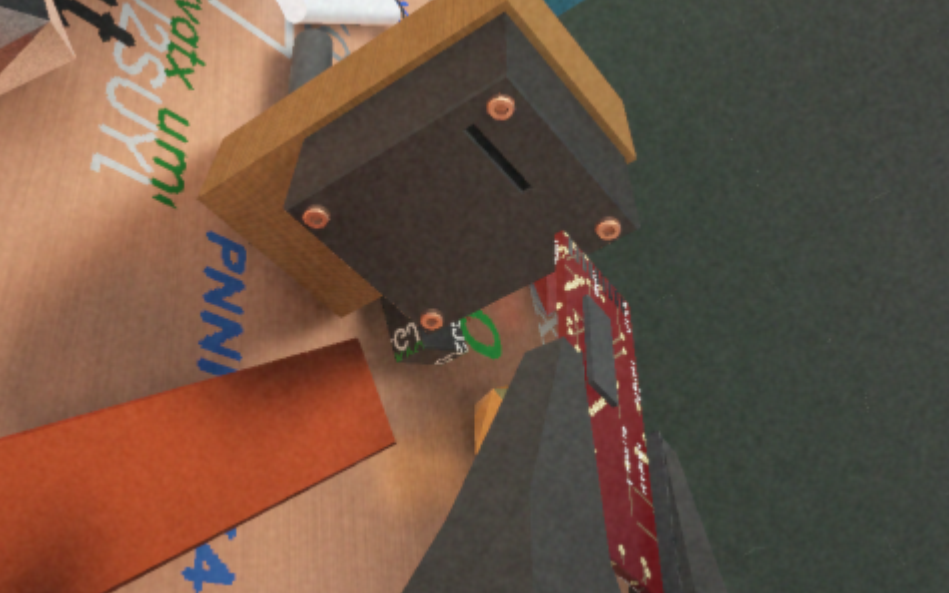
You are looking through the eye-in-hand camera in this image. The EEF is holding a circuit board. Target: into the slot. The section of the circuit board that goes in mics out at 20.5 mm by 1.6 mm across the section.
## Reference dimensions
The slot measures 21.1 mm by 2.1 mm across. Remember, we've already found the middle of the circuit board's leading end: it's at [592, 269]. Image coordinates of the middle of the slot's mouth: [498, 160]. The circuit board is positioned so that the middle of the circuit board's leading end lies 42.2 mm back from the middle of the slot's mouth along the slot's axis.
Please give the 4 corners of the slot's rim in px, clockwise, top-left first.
[465, 130], [473, 125], [531, 188], [523, 192]

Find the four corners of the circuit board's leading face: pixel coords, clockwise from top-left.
[554, 233], [563, 229], [628, 303], [620, 306]

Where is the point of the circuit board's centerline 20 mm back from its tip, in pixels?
[601, 376]

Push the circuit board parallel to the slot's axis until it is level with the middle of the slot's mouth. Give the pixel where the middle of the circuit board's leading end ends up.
[570, 116]

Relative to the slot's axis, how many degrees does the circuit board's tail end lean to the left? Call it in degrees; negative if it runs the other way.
3

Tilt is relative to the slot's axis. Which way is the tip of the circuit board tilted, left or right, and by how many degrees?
Right, 3 degrees

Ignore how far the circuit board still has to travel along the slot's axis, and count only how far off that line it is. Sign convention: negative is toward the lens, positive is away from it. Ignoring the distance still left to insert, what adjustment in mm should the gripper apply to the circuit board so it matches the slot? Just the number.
10.0

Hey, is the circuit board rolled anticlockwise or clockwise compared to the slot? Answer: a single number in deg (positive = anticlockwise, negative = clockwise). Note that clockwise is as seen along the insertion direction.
-1
